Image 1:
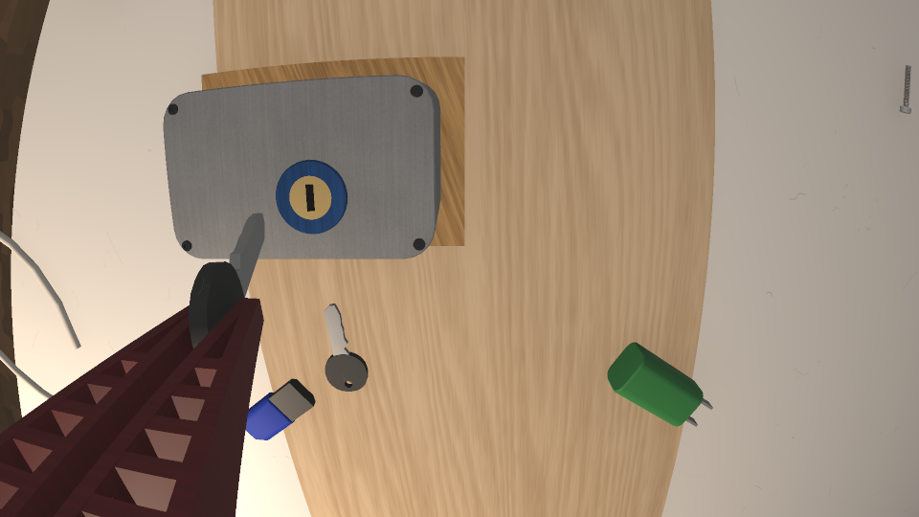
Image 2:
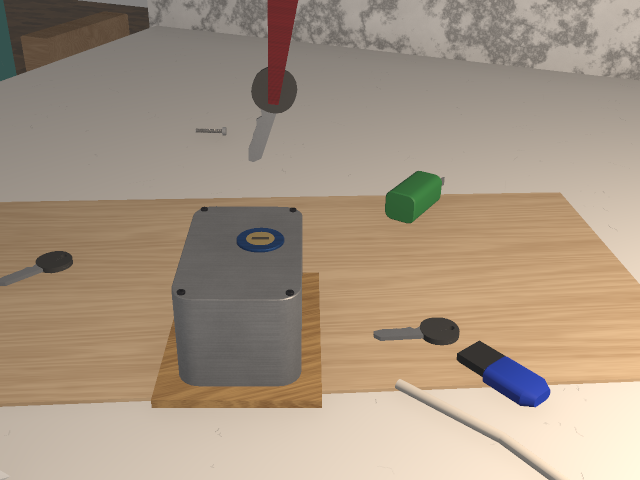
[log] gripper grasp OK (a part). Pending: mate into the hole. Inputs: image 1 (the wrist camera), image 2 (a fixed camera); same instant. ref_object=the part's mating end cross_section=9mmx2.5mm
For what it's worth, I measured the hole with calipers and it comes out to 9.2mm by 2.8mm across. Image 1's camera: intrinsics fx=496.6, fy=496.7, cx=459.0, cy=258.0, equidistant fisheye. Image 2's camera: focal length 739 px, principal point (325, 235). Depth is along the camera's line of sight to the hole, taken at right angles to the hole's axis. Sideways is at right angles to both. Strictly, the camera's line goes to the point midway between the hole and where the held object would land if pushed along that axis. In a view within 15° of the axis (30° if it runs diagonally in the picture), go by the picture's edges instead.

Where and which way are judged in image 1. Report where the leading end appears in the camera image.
(258, 217)
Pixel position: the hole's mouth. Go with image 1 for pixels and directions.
(310, 197)
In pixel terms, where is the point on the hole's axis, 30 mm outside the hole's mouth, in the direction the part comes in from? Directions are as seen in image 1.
(279, 218)
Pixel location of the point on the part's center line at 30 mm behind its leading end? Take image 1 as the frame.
(229, 296)
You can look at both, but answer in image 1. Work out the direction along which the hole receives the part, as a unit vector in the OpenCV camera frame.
[0.00, -0.31, 0.95]
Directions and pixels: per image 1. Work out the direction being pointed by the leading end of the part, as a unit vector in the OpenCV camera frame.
[-0.12, -0.59, 0.80]
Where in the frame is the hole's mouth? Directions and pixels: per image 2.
(260, 238)
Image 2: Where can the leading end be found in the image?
(251, 160)
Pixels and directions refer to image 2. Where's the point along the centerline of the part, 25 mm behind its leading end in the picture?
(266, 113)
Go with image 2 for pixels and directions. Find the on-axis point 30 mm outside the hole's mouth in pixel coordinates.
(259, 186)
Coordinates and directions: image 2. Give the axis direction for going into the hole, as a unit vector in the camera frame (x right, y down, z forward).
[-0.02, 0.88, 0.47]
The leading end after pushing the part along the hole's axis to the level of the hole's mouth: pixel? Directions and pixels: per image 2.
(253, 238)
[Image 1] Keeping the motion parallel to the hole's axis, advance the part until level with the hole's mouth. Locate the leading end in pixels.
(308, 187)
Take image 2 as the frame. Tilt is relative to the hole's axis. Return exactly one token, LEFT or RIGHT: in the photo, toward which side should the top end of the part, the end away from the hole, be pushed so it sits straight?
LEFT
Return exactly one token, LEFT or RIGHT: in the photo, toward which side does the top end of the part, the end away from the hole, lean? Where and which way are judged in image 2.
RIGHT
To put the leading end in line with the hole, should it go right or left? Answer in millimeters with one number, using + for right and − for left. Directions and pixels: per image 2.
3.7
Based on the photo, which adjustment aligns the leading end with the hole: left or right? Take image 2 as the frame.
Right
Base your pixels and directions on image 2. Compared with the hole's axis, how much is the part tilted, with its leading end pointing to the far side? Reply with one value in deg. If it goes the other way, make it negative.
-5.7
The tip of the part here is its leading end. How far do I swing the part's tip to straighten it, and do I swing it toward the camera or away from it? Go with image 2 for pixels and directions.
5.7°, away from the camera
